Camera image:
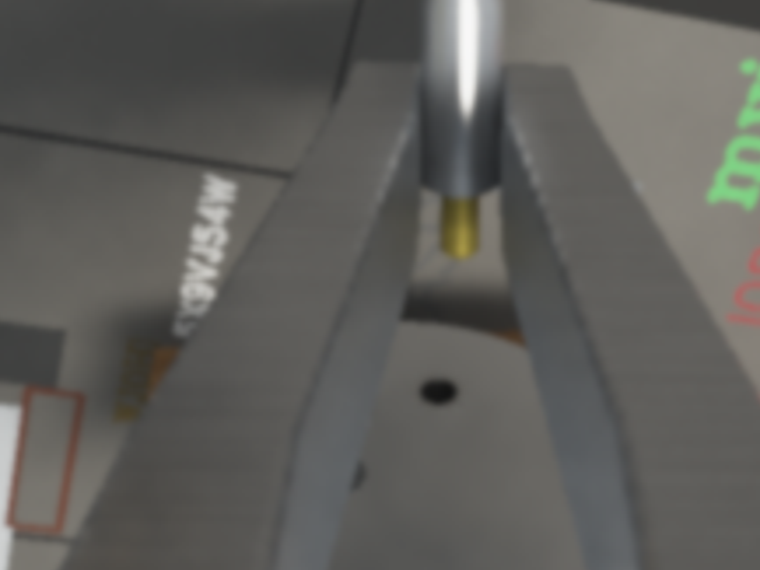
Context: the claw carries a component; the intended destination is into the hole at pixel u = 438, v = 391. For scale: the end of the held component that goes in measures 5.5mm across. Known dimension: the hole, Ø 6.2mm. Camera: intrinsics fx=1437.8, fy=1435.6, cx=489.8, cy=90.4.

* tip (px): [459, 253]
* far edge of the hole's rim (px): [439, 378]
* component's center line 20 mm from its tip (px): [461, 120]
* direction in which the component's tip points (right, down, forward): [-0.02, 0.94, 0.33]
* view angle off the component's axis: 64 degrees
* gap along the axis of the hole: 35.5 mm
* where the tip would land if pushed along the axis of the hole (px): [457, 441]
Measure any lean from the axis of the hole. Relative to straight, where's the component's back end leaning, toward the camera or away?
It's leaning away from the camera.
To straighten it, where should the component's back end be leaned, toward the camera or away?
It should be leaned toward the camera.
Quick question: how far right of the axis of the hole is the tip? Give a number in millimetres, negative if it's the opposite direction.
+2.9
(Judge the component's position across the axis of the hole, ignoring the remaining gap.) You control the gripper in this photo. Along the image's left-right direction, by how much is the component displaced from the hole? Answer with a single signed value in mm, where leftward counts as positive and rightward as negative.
-2.9 mm
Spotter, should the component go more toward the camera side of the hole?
No
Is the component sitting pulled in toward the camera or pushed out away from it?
Pulled in toward the camera, 11.1 mm.
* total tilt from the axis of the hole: 11 degrees
